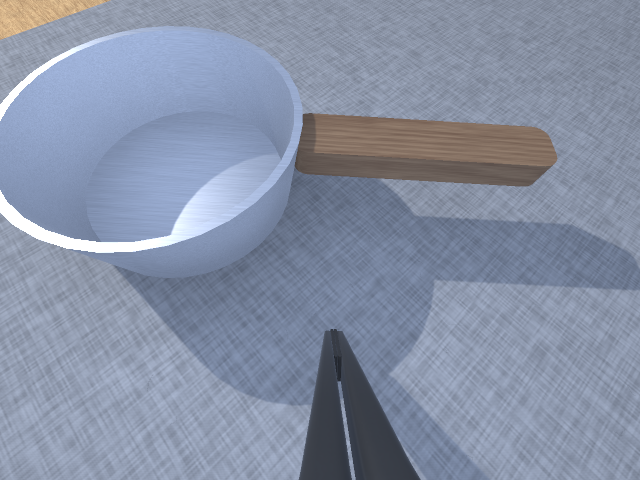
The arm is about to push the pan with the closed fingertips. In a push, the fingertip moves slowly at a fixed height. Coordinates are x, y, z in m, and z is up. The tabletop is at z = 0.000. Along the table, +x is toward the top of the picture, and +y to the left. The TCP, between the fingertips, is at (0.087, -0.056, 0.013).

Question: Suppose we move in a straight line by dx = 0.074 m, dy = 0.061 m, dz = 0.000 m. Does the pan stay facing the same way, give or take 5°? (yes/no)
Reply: yes
